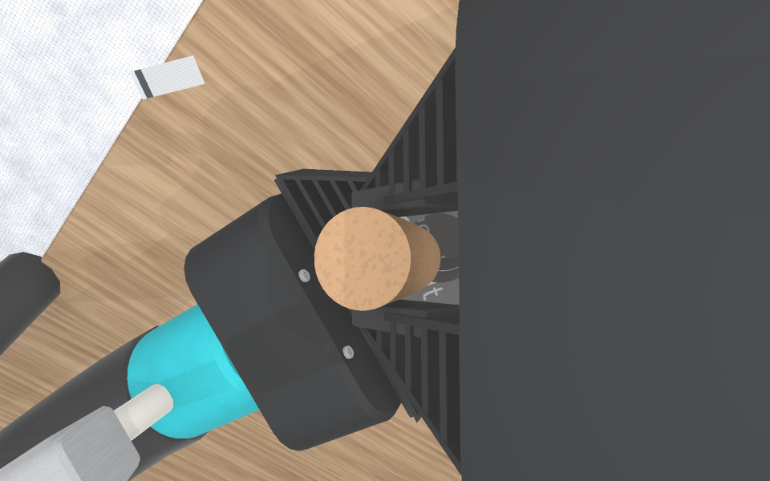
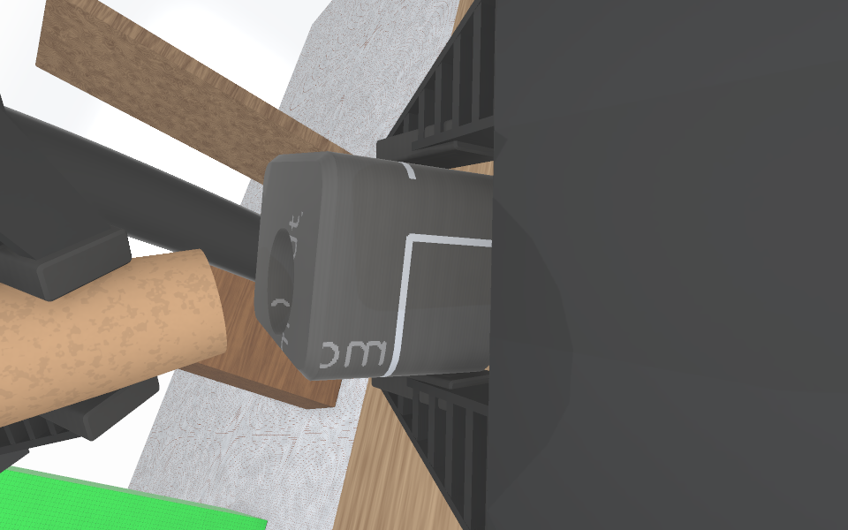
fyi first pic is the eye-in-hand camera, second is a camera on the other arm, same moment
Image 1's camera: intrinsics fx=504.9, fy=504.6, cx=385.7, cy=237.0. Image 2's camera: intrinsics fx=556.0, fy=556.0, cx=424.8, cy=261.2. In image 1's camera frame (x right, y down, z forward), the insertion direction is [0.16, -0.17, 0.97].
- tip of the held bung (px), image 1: [407, 258]
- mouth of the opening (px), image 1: [439, 248]
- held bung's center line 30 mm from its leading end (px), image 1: [372, 258]
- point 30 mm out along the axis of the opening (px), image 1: [432, 270]
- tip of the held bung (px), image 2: [211, 301]
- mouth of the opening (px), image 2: [279, 281]
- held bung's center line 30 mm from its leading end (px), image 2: [17, 346]
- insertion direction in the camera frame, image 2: [0.88, 0.05, 0.47]
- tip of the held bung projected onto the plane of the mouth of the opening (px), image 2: [287, 302]
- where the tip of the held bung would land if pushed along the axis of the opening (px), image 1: [413, 248]
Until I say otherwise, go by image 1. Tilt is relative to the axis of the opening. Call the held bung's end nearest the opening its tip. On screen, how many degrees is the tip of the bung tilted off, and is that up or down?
12°, down
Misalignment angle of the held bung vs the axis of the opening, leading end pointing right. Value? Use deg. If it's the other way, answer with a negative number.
9
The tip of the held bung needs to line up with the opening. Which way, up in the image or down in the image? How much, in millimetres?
0 mm
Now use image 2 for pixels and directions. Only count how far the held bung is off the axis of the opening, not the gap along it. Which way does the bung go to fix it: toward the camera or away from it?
Away from the camera, 7 mm.
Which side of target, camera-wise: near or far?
Near.
